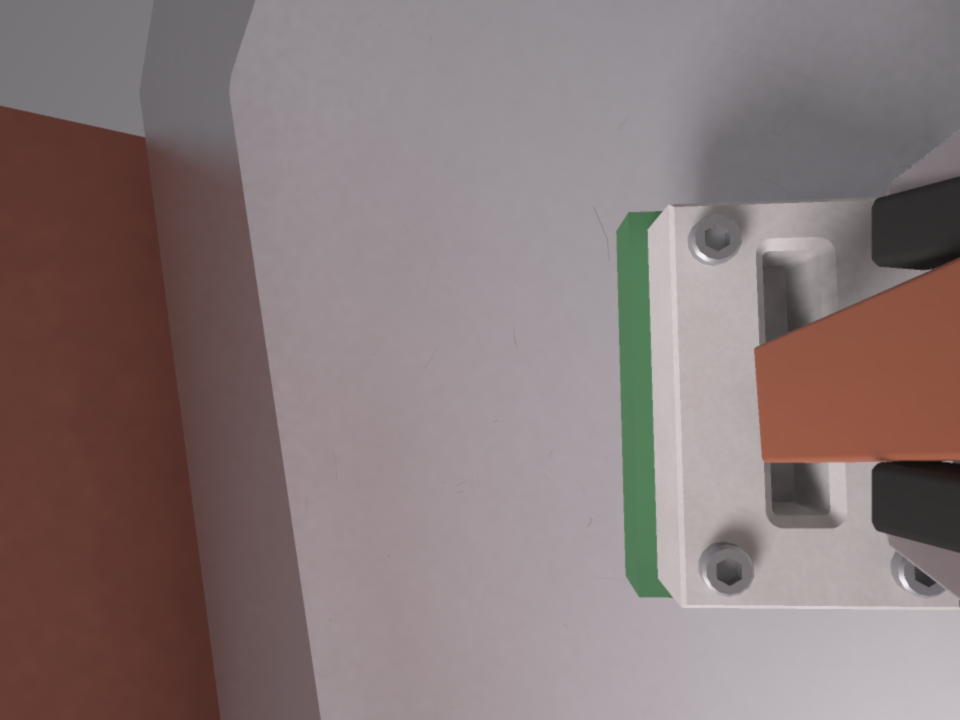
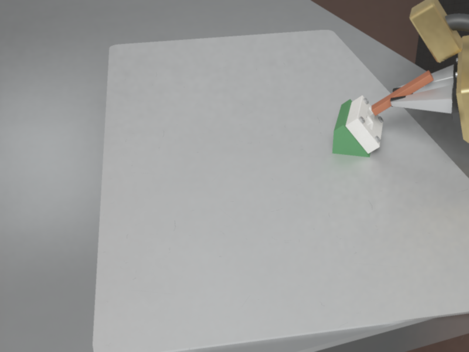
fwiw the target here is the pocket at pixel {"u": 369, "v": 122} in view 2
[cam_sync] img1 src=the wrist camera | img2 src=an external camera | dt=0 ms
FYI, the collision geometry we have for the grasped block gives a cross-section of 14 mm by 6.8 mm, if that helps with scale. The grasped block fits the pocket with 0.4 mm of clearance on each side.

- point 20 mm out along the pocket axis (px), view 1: (903, 484)
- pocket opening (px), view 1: (804, 461)
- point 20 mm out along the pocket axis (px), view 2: (387, 111)
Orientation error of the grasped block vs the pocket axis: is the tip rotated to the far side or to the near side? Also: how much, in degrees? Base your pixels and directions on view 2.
8 deg to the near side
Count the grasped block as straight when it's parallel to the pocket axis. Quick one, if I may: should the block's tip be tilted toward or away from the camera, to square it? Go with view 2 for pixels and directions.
Away
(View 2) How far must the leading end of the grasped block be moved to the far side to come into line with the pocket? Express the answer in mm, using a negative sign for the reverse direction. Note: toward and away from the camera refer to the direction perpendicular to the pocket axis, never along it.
-5.6
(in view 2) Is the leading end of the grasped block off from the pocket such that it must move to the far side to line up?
no
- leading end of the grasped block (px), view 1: (784, 403)
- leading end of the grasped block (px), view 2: (373, 110)
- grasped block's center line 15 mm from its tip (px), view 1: (862, 387)
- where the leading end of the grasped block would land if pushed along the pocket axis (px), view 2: (366, 114)
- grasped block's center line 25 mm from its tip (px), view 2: (396, 96)
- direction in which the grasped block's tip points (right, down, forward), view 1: [0.01, 0.17, 0.99]
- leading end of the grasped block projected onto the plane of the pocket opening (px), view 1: (759, 402)
